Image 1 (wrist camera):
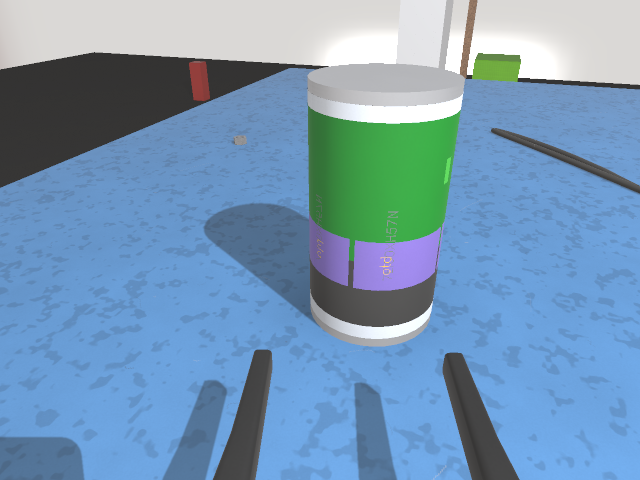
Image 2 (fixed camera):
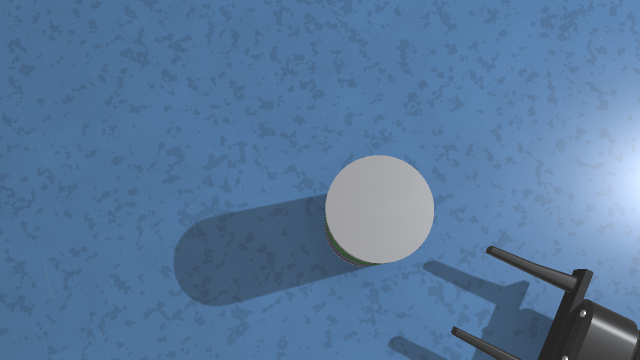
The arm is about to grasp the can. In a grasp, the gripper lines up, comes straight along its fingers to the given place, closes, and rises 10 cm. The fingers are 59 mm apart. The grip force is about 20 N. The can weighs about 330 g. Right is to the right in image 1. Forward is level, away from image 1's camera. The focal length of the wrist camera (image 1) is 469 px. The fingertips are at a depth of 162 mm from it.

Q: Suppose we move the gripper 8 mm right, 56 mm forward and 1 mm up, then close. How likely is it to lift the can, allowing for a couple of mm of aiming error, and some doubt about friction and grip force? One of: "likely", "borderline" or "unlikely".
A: unlikely

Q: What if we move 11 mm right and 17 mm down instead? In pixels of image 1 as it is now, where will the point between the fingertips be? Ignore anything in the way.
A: (386, 395)

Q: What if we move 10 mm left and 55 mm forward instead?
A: (326, 272)
